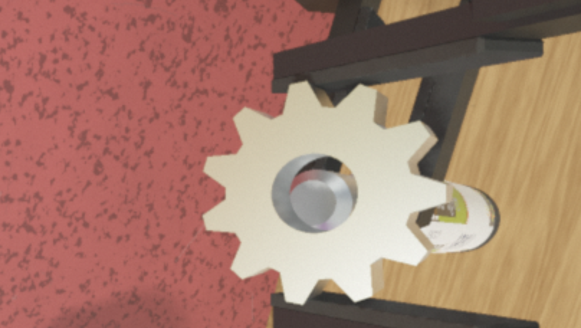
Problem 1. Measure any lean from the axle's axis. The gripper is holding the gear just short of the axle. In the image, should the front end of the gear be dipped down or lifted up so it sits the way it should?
down
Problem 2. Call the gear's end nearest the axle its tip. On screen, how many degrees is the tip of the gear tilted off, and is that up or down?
1.9°, up
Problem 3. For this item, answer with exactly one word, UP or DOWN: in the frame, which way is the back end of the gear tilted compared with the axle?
DOWN
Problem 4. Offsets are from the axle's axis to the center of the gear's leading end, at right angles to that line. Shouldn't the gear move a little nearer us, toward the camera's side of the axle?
No
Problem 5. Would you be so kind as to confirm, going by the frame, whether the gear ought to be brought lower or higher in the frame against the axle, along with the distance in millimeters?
Lower, 1.9 mm
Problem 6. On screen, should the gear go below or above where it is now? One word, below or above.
below
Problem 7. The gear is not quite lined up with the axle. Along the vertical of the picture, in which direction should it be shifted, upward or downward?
Downward
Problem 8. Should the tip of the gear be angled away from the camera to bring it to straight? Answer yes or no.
no
